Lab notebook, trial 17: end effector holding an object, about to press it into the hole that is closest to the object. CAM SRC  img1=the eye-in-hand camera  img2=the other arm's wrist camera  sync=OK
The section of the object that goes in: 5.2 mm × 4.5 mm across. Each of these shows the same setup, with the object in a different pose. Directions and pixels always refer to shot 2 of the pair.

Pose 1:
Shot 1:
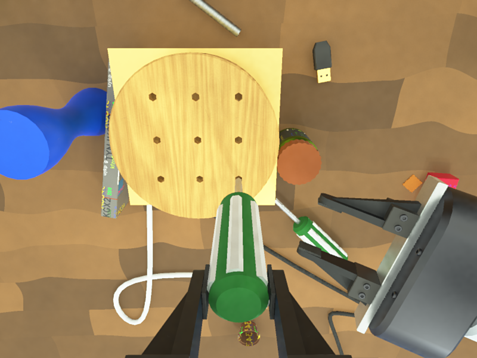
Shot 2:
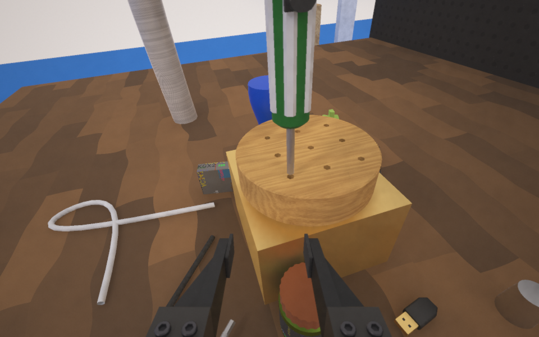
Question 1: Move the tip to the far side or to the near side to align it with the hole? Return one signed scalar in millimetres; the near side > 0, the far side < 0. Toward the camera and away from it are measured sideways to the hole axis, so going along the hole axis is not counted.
0.0
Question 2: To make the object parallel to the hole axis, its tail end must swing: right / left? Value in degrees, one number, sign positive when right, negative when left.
0
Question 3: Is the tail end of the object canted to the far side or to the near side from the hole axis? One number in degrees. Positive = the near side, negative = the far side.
0
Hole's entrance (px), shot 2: x=290, y=176
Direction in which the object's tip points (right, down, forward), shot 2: [0.05, 0.79, 0.62]

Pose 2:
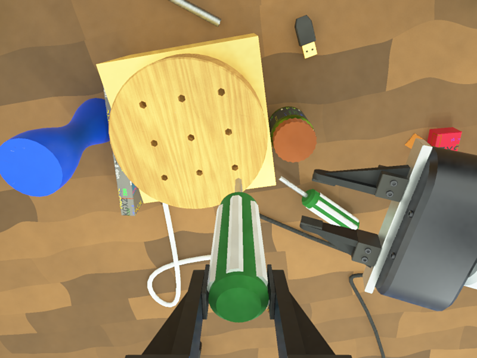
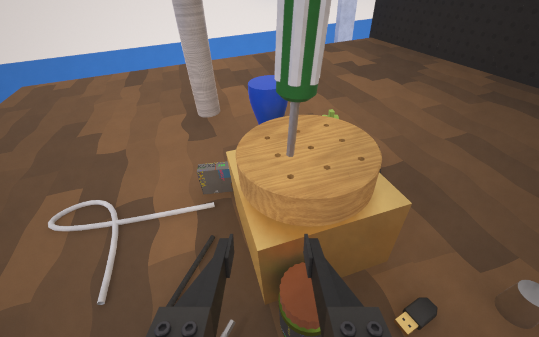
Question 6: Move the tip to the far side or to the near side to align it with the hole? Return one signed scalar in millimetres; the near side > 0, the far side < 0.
-3.0
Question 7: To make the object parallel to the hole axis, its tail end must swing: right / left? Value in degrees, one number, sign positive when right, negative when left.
-4
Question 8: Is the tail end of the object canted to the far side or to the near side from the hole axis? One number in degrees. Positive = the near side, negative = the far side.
-1
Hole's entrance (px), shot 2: x=290, y=176
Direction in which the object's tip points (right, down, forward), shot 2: [-0.02, 0.79, 0.61]

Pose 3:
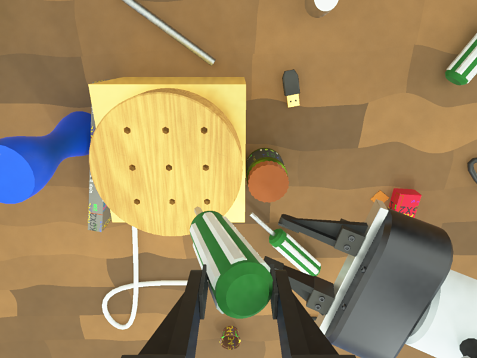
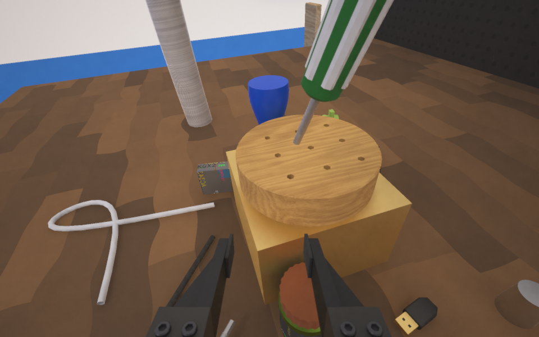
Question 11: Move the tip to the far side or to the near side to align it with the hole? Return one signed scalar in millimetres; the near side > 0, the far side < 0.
+6.3
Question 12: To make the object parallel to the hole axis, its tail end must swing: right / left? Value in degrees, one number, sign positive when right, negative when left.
-17
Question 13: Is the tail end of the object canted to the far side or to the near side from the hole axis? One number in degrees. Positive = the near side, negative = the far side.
+11
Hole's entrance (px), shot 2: x=290, y=176
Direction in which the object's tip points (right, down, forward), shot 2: [-0.22, 0.62, 0.75]

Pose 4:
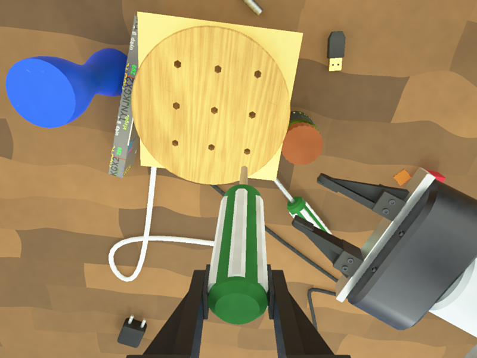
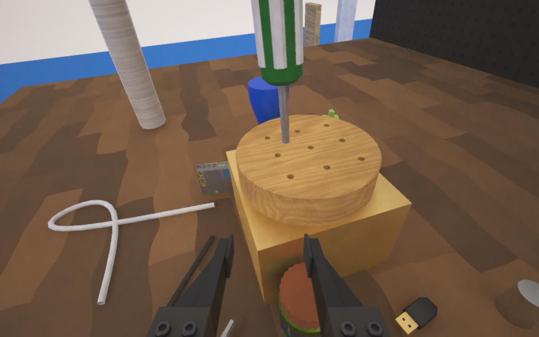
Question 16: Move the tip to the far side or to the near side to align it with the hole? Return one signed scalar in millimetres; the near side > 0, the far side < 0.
+1.0
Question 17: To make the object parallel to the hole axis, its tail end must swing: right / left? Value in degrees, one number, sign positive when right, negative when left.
+2
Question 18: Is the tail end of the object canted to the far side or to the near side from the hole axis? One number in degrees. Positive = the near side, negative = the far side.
0
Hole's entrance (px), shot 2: x=290, y=176
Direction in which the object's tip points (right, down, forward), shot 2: [0.10, 0.79, 0.61]

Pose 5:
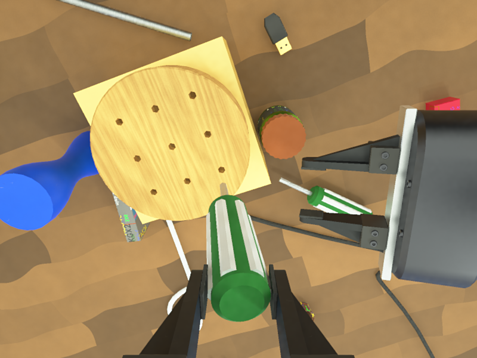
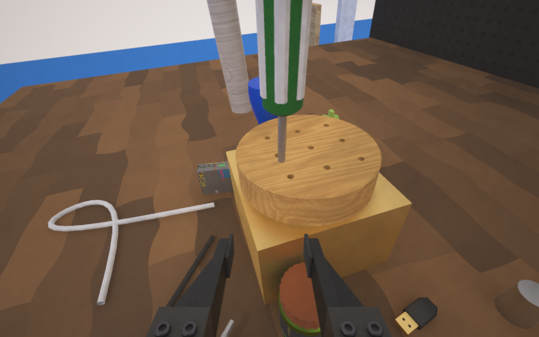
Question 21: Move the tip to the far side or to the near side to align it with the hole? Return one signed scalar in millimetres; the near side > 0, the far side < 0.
-1.9
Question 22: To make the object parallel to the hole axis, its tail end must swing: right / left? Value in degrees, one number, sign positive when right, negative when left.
-2
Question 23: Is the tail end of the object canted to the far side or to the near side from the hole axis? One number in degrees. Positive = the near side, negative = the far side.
+6
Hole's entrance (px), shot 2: x=290, y=176
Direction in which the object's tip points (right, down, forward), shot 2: [0.02, 0.72, 0.70]

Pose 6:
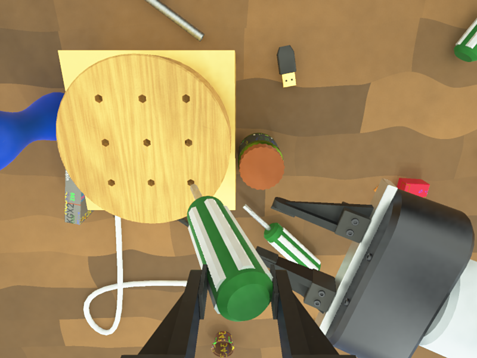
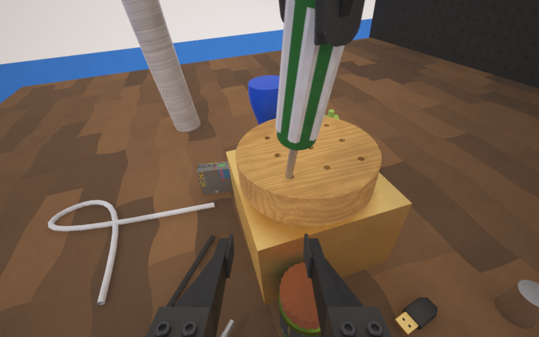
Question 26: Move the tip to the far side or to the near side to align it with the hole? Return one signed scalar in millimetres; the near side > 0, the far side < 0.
-2.7
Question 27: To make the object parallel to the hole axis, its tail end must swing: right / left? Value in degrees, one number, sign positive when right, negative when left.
-6
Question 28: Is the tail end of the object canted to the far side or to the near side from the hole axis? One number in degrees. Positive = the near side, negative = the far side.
+16
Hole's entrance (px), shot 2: x=290, y=176
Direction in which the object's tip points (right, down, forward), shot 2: [-0.04, 0.58, 0.82]
